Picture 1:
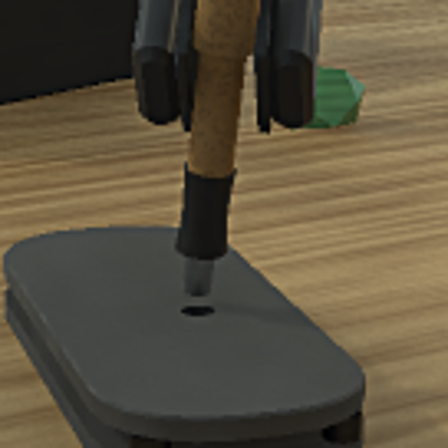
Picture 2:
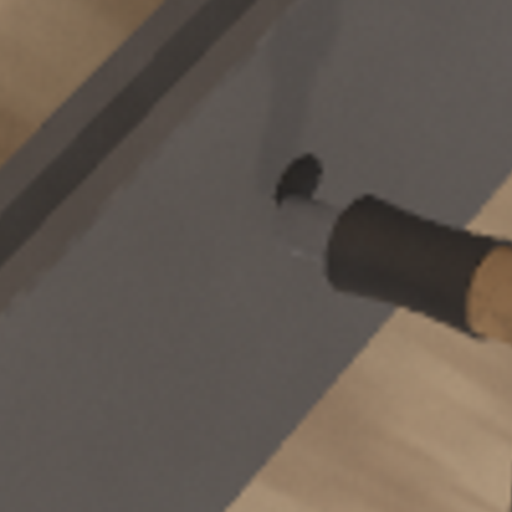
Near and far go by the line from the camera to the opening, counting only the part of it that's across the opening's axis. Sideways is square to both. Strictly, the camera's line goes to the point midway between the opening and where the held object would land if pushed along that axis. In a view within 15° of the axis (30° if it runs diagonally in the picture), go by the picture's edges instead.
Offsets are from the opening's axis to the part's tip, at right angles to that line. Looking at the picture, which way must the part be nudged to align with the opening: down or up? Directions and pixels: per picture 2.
Up
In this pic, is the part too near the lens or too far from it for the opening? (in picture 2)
Too near
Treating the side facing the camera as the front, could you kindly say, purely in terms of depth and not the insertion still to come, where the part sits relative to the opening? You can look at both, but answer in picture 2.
In front of it
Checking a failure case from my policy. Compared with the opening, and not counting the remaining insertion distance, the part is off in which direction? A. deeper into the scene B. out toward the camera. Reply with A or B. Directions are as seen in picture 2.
B
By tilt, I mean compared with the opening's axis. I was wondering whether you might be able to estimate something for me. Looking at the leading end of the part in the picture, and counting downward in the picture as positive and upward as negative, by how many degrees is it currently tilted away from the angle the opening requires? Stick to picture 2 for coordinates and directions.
+9.6°
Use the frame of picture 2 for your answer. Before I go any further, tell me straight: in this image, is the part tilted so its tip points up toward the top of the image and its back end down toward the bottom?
No
